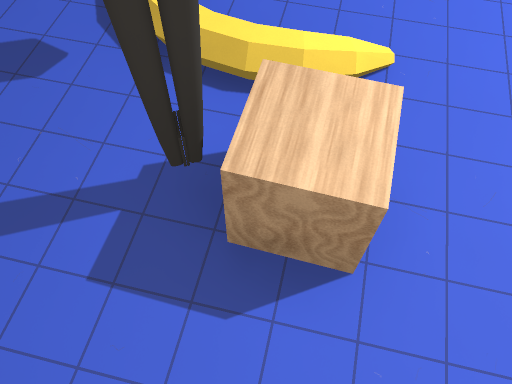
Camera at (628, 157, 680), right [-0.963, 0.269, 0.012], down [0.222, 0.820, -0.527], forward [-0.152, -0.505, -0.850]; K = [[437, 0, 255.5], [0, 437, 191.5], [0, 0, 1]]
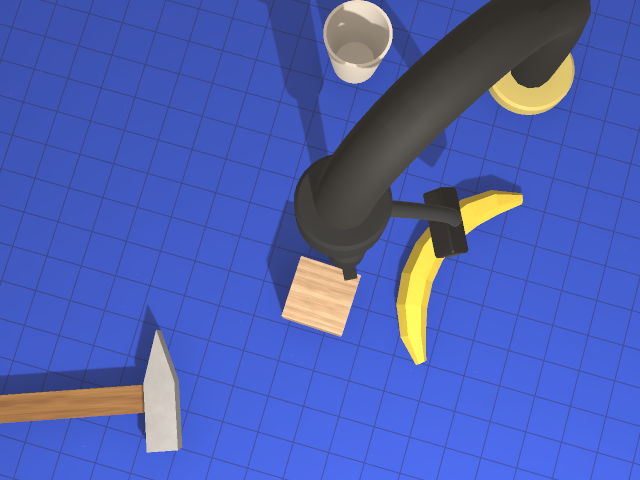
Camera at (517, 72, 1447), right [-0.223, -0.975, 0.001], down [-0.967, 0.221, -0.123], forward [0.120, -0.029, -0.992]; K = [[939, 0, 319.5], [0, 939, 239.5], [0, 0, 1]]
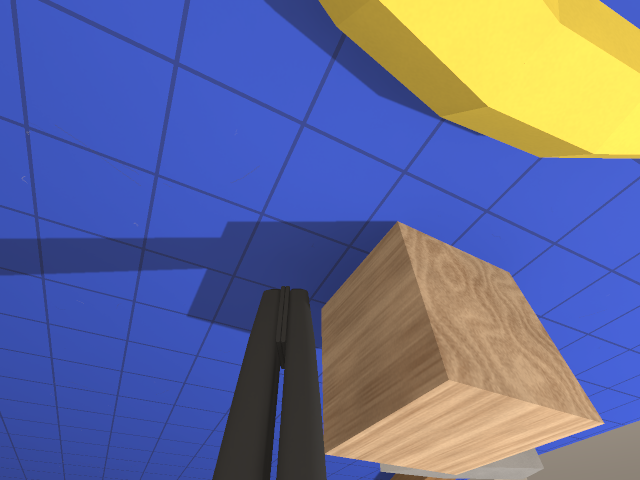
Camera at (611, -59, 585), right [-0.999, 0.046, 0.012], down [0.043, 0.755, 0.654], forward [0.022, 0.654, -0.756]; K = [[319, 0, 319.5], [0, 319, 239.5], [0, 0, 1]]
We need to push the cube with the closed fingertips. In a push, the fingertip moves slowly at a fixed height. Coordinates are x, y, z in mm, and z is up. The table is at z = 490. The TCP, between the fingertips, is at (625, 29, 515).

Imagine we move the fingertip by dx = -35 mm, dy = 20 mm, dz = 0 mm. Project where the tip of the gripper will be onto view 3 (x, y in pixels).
(385, 329)

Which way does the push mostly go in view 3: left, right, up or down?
right

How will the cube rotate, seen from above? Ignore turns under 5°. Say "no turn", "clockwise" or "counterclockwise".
no turn
